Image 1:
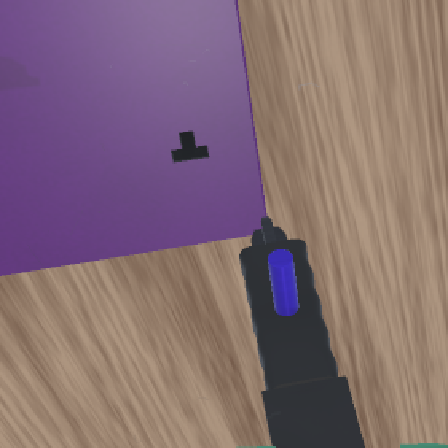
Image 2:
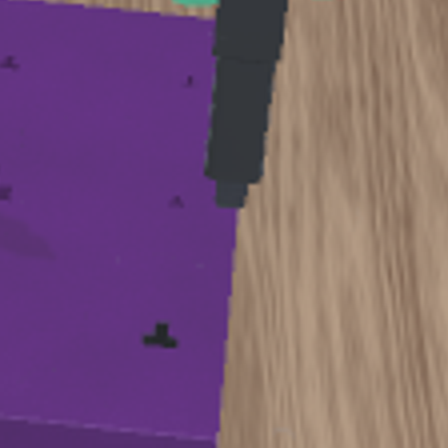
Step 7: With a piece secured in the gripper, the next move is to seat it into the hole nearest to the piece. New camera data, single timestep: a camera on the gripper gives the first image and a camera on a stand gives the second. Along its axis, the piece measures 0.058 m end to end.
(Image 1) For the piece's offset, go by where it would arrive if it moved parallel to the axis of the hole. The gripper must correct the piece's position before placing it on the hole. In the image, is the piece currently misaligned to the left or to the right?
To the right

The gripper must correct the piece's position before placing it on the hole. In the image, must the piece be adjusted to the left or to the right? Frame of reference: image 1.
To the left

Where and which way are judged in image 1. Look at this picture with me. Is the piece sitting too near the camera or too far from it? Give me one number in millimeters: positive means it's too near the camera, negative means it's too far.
+4.4 mm
